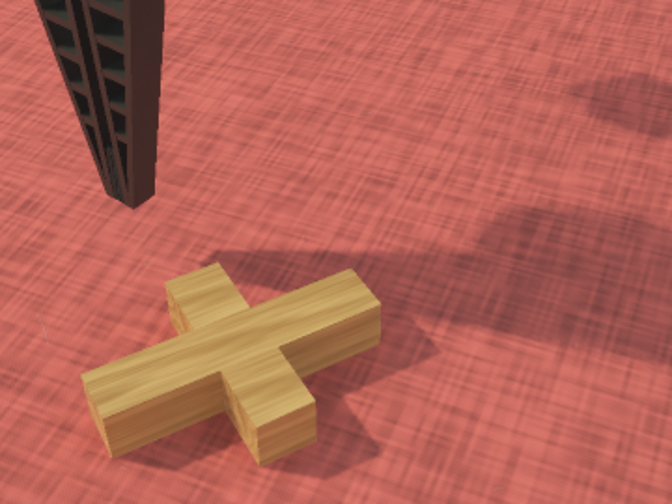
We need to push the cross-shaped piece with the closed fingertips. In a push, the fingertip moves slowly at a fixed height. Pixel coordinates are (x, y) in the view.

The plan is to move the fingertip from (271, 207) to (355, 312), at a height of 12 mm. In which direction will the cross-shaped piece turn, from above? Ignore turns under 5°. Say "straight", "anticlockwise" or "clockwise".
clockwise
